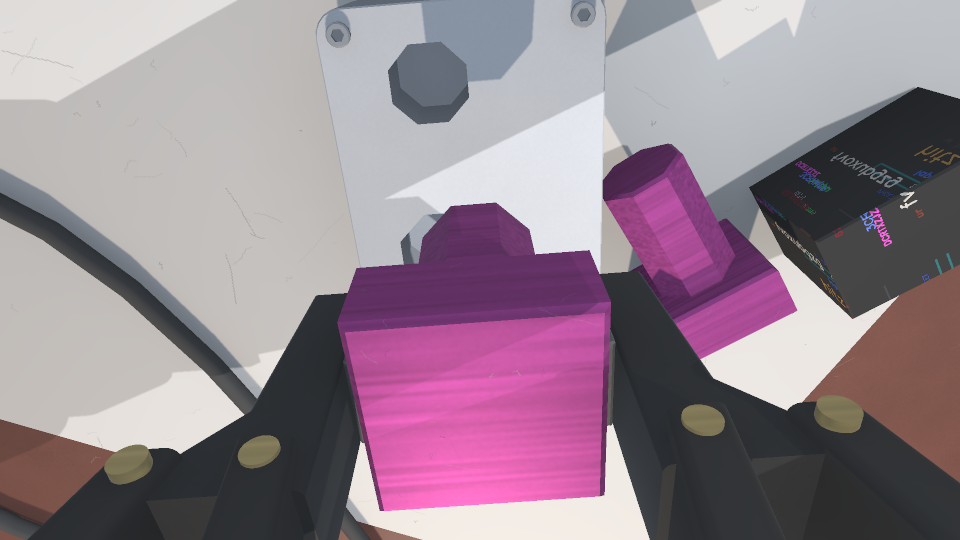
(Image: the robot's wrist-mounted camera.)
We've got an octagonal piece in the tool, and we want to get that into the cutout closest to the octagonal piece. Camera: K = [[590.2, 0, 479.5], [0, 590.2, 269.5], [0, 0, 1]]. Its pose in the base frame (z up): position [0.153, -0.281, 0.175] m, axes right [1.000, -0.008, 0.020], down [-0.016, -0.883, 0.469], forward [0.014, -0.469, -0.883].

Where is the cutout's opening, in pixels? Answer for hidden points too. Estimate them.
[448, 255]
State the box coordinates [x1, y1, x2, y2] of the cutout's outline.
[401, 212, 494, 295]
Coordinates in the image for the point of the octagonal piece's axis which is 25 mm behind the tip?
[479, 309]
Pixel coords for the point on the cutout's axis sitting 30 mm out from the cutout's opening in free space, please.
[444, 313]
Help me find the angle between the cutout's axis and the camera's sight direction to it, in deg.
27
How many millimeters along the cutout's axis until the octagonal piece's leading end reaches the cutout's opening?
25 mm
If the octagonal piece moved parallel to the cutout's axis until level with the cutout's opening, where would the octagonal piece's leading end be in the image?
[476, 209]
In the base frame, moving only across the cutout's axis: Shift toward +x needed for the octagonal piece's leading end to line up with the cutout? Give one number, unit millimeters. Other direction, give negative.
-8
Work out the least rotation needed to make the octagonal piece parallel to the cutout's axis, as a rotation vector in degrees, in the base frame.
[0, 0, 0]
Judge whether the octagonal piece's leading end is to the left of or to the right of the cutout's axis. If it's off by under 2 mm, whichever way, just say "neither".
Right
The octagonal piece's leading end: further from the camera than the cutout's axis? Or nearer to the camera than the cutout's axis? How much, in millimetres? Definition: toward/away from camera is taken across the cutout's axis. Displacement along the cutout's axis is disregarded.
14 mm nearer
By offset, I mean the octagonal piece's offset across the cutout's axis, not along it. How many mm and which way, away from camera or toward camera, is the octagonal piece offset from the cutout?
14 mm toward the camera.
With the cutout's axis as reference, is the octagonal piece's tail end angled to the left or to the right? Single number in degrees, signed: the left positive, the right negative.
0
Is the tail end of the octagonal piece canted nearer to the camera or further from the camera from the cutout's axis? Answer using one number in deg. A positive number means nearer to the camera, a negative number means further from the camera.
0
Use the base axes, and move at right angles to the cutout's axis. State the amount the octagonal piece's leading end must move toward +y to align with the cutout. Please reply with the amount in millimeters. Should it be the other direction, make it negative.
-14
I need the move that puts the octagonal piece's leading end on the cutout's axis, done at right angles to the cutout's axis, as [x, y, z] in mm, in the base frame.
[-7.8, -13.5, 0.0]
